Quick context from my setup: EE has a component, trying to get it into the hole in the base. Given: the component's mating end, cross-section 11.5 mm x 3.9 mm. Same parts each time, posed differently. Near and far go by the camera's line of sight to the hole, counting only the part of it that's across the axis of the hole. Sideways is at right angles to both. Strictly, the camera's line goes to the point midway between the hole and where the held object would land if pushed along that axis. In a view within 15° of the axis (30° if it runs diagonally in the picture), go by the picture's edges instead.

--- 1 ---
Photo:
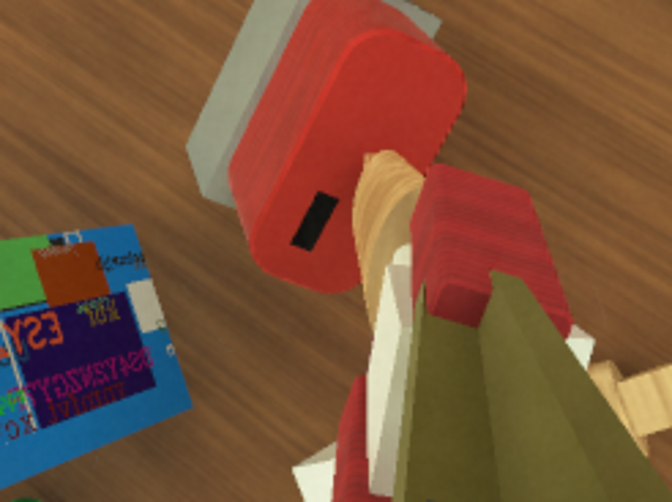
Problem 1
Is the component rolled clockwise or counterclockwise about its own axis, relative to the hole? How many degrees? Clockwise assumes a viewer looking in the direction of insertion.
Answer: 19.0° counterclockwise

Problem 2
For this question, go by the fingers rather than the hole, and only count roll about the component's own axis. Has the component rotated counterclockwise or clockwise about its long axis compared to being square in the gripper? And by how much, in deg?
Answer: 8.3° counterclockwise

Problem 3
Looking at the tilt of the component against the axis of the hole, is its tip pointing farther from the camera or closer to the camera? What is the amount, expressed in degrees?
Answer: 5.0° farther

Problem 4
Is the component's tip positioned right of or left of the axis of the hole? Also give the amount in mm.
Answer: 13.3 mm right

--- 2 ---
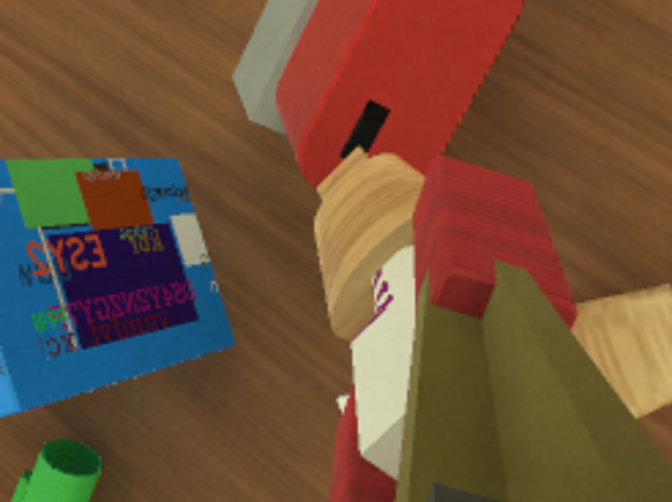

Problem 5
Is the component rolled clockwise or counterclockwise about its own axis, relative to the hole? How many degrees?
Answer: 18.0° clockwise

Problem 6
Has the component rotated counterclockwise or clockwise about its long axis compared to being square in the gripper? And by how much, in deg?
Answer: 28.5° clockwise

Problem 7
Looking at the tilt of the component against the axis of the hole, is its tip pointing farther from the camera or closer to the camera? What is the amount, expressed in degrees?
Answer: 1.4° closer

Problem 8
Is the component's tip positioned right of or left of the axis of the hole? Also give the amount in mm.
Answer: 7.0 mm left

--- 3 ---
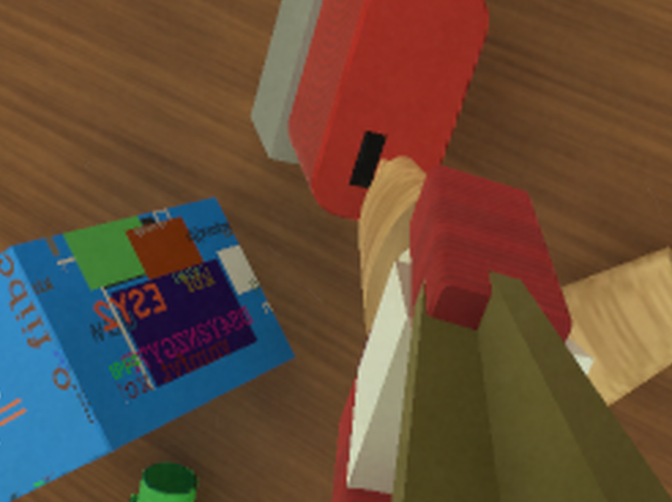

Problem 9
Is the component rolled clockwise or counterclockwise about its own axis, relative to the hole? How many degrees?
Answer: 0.0°

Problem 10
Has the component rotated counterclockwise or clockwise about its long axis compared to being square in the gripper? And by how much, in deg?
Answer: 0.1° counterclockwise

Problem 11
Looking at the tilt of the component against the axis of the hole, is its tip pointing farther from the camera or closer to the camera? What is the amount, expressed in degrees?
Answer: 5.2° farther

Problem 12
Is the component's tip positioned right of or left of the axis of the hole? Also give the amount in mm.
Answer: 0.4 mm left

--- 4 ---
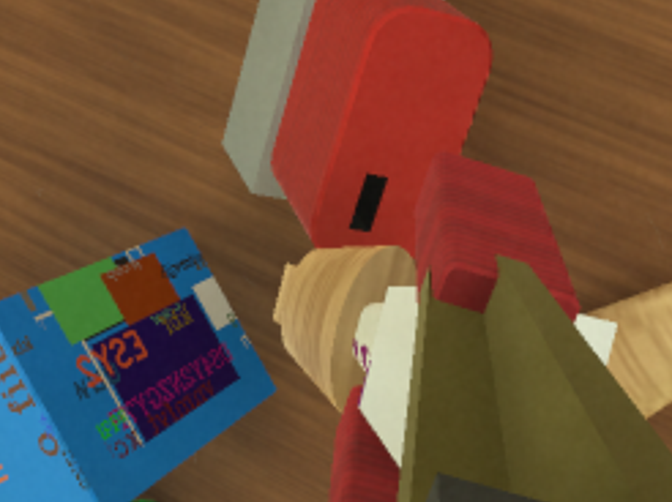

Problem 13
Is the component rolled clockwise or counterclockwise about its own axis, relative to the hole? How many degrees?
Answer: 5.0° clockwise

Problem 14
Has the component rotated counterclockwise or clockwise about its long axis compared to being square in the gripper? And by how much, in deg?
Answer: 5.2° clockwise

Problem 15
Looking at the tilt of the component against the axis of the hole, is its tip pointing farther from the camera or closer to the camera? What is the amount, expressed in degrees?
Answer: 14.4° farther

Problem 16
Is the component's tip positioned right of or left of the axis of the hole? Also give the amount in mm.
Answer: 22.9 mm left

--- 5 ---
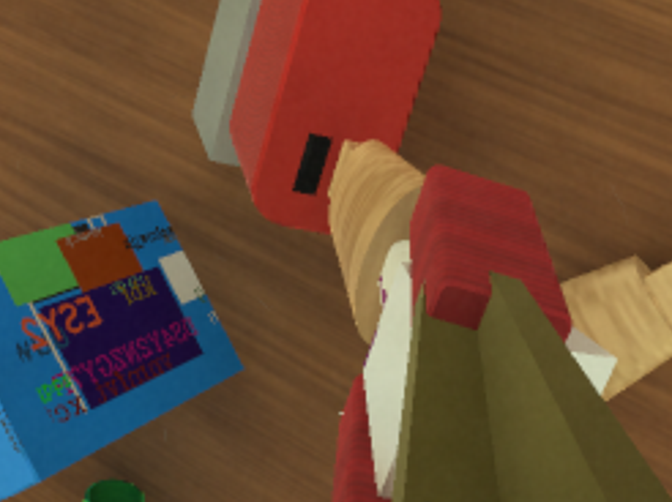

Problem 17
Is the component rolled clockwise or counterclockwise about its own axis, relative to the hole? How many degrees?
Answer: 0.0°

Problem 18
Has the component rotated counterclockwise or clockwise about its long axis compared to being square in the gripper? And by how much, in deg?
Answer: 0.0°

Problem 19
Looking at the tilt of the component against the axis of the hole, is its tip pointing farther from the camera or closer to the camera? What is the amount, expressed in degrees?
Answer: 0.0°

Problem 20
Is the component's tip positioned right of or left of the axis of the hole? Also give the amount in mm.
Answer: 5.3 mm right

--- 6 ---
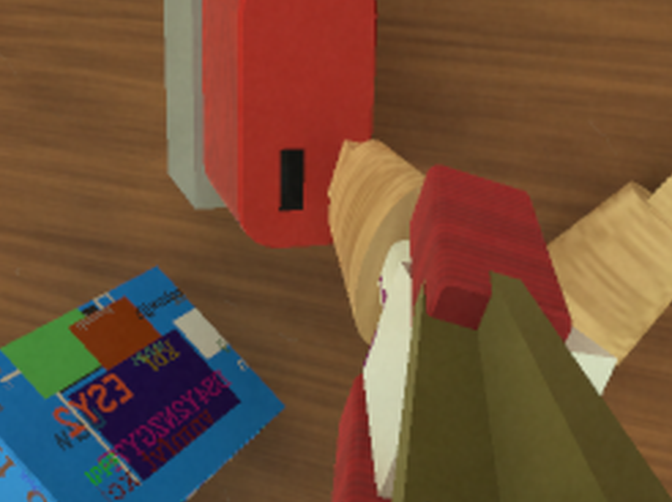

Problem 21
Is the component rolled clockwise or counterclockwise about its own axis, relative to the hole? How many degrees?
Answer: 13.2° clockwise

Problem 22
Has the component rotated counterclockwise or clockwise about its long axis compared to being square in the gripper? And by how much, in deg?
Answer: 0.0°

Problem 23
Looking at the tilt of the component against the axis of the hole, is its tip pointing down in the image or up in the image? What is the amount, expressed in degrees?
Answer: 6.4° up

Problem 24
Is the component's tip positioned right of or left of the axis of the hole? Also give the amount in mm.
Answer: 9.3 mm right

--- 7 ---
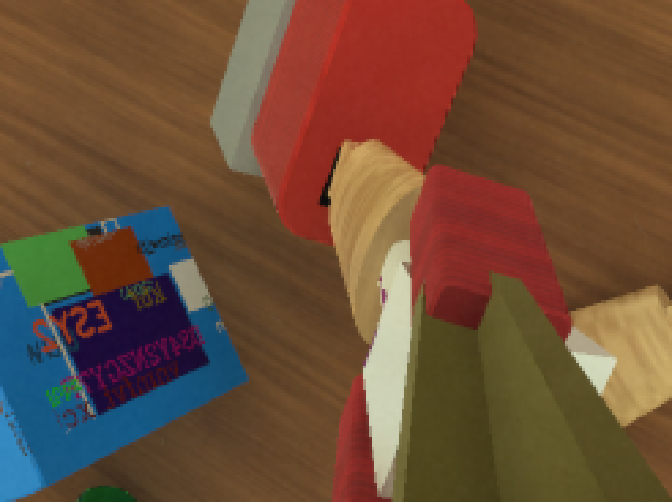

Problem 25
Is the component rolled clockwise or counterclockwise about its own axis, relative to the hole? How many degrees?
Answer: 3.1° counterclockwise

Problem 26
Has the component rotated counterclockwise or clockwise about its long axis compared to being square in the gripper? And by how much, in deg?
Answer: 0.0°

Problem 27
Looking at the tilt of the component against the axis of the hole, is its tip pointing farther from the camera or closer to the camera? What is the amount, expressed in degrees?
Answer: 0.0°

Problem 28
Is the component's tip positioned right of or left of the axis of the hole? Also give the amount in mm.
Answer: 2.0 mm right

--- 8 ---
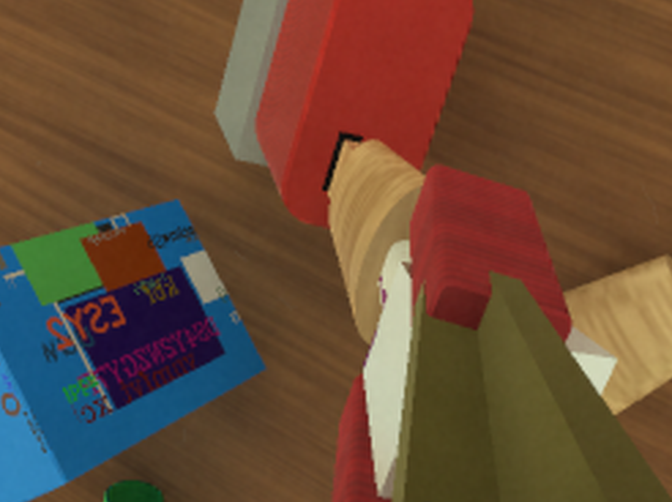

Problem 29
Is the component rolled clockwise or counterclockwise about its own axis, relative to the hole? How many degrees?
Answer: 0.0°

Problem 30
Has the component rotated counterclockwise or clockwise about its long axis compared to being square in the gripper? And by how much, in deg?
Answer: 0.0°

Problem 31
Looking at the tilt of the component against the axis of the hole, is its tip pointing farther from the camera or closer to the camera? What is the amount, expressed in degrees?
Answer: 0.0°

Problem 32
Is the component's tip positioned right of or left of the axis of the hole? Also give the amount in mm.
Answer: 0.0 mm
